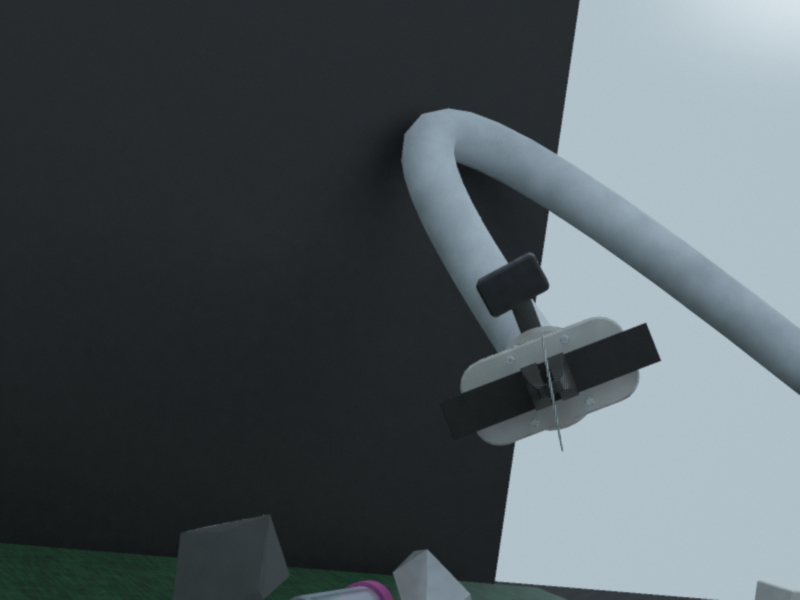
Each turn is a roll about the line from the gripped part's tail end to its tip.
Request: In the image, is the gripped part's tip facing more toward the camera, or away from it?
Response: Toward

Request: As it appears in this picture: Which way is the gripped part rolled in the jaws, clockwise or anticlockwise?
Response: Clockwise
